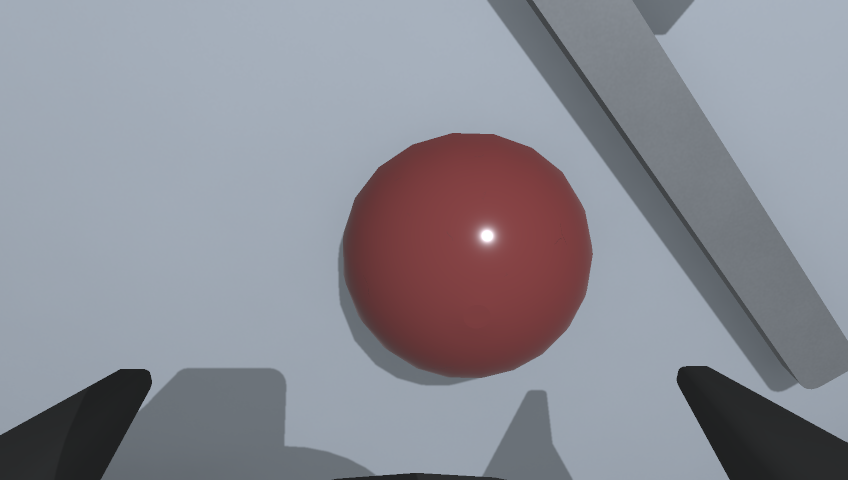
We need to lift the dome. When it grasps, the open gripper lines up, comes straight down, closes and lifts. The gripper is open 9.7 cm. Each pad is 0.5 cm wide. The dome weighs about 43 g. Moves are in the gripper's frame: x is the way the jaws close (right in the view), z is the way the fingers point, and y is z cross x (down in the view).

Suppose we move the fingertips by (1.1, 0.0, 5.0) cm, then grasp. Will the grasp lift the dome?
Yes
